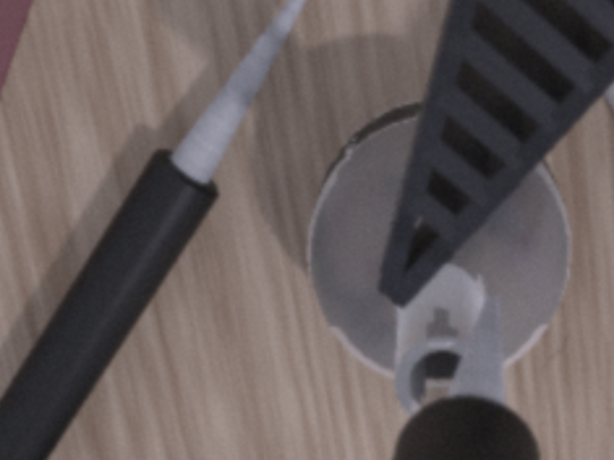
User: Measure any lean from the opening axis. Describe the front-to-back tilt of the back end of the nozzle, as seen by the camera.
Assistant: Leaning away from the camera
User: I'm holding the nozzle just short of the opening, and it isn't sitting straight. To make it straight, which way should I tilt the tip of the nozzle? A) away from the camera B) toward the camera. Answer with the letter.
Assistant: A
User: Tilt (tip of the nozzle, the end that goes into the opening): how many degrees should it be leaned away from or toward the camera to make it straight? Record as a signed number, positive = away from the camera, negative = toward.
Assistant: 7°
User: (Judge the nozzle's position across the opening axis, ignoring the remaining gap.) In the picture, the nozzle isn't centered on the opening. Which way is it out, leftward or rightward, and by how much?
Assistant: Rightward, 7.6 mm
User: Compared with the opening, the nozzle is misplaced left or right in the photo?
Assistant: Right
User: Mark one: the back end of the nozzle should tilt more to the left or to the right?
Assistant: right
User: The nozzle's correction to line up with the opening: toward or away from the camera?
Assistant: Away
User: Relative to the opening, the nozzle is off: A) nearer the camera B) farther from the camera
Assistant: A
